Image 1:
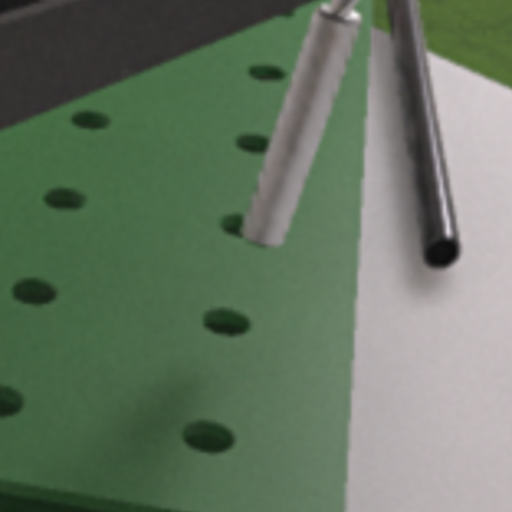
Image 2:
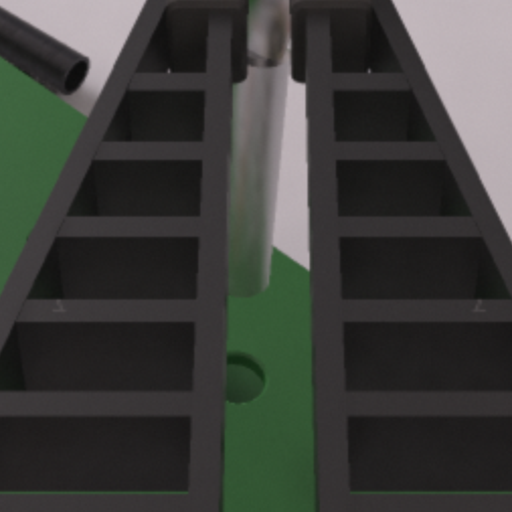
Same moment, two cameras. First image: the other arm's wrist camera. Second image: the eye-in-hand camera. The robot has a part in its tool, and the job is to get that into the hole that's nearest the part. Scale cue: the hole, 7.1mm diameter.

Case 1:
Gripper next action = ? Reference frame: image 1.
Swing the part's top 6 deg left and 8 deg closer to the camera, pivoting on its leading end. Shift the part 2.2 mm left and 3.1 mm closer to the camera. Then slide it straight in.
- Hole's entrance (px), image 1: (226, 321)
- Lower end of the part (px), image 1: (260, 240)
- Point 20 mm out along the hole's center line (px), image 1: (253, 198)
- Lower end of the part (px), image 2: (240, 283)
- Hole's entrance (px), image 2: (236, 377)
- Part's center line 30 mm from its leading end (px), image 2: (259, 62)
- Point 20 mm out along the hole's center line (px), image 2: (254, 263)
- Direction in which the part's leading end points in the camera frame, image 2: [-0.08, 0.88, 0.46]
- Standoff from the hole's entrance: 12.3 mm
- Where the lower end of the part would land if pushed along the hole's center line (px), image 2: (229, 351)
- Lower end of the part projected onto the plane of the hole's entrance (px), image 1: (243, 313)
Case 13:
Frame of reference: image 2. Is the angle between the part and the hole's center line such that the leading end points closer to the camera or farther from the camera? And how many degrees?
Closer, 10 deg
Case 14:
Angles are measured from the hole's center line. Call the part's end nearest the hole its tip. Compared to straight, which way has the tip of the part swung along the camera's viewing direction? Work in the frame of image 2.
Toward the camera
